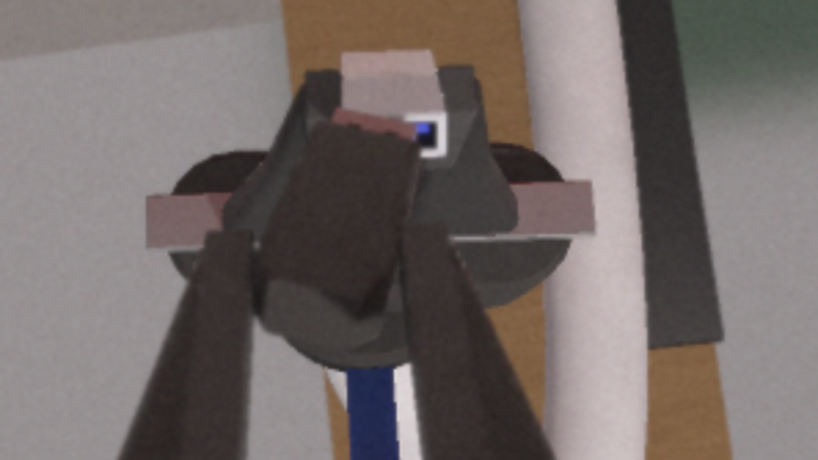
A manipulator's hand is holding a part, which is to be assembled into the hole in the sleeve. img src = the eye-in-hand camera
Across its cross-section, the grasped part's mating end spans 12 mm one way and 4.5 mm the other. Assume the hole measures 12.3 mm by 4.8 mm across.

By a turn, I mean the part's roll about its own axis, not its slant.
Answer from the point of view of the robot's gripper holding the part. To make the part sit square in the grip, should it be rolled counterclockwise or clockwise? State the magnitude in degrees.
Counterclockwise, 11 degrees
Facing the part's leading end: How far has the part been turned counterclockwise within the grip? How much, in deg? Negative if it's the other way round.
11
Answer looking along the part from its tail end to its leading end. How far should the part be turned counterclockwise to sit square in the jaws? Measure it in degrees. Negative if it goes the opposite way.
11
